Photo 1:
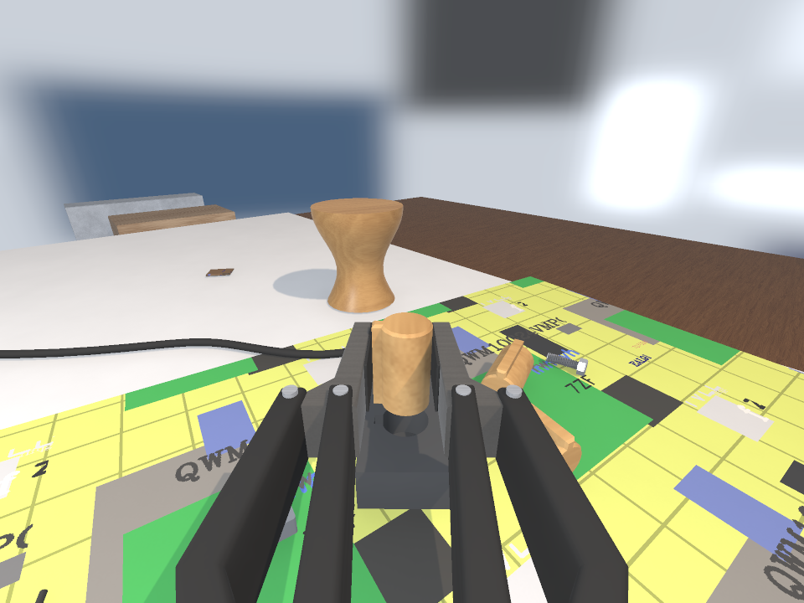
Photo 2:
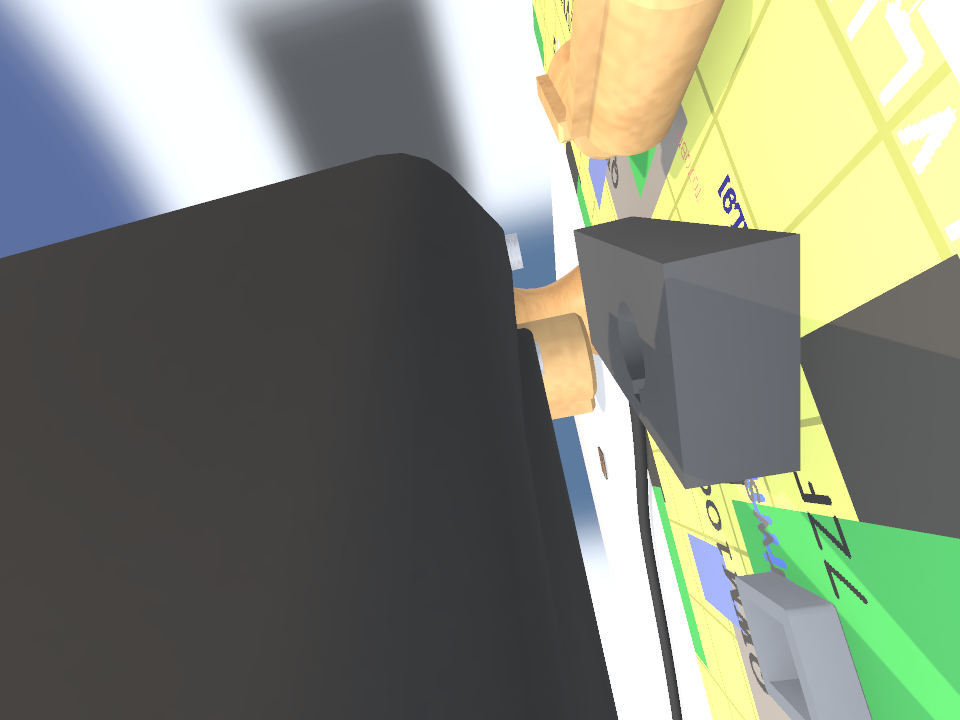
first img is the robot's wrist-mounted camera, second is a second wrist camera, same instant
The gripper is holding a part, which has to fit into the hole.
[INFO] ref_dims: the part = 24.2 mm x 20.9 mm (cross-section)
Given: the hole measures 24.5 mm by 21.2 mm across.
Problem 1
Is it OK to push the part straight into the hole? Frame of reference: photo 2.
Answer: Yes. It's lined up and straight, so guide it straight in.
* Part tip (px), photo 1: [405, 401]
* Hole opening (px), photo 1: [405, 419]
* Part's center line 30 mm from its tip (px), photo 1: [406, 342]
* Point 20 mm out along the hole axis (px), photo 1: [405, 383]
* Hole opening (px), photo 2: [630, 345]
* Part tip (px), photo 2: [586, 354]
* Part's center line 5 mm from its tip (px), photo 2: [565, 358]
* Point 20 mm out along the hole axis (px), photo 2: [545, 362]
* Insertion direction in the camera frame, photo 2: [0.97, -0.20, -0.12]
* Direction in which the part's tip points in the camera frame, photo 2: [0.97, -0.20, -0.11]
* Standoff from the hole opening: 10 mm
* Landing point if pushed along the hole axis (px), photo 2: [630, 345]
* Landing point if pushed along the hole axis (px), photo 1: [405, 419]
